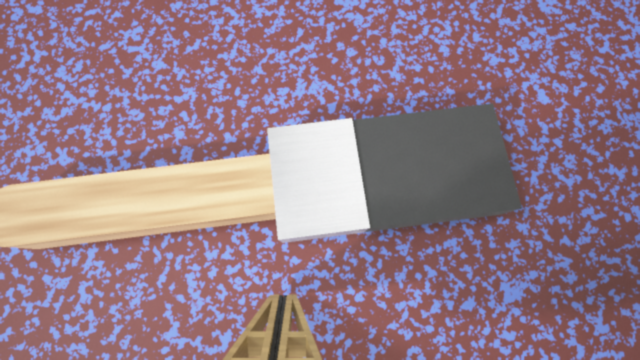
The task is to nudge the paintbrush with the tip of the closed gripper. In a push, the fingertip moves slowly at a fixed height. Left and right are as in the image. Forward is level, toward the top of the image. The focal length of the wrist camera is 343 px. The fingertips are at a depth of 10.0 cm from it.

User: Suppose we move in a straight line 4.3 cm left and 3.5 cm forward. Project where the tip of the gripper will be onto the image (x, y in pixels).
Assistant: (150, 184)

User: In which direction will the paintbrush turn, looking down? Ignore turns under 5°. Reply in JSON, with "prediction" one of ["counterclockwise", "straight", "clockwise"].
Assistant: {"prediction": "clockwise"}
